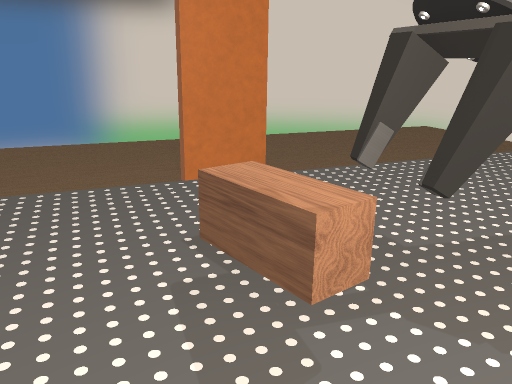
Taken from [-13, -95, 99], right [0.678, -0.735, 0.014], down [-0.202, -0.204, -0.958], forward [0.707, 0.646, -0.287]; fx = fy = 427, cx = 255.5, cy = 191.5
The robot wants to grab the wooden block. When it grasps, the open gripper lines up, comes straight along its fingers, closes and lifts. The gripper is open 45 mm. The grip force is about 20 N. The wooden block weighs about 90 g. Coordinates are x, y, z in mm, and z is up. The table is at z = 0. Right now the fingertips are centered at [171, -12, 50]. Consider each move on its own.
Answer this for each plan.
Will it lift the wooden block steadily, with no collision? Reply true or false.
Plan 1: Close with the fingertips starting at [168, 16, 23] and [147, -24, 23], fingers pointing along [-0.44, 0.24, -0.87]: false
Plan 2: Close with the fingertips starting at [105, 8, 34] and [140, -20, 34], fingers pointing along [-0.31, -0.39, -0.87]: false
